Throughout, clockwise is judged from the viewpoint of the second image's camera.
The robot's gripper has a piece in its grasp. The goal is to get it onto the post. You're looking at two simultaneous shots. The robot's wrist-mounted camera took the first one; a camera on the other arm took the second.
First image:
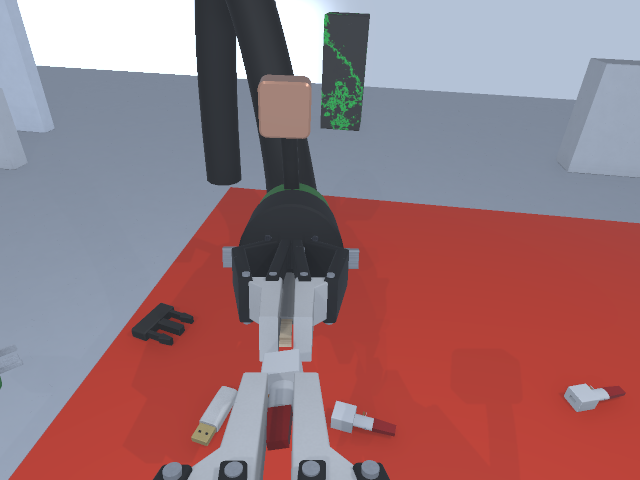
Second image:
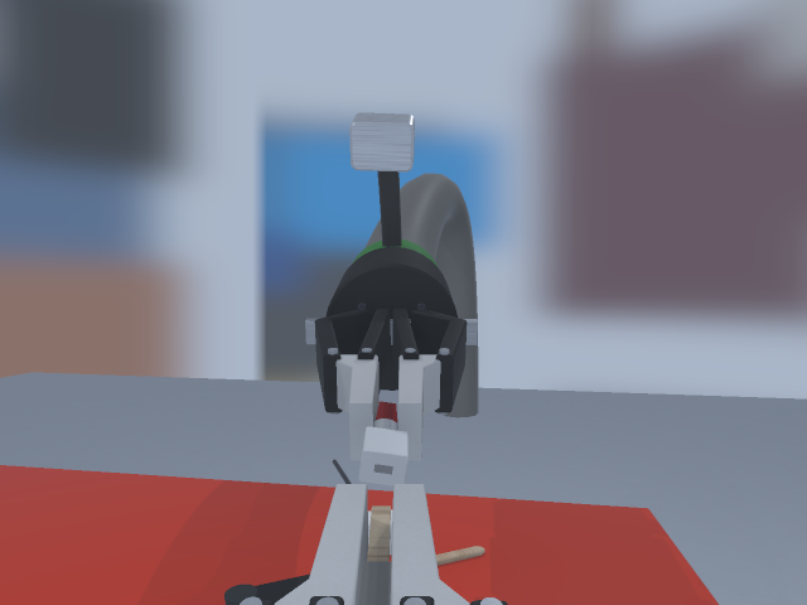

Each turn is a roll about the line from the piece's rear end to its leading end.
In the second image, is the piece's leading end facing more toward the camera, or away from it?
toward
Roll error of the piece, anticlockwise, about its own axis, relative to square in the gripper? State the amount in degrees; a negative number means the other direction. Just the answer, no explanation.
-8.9
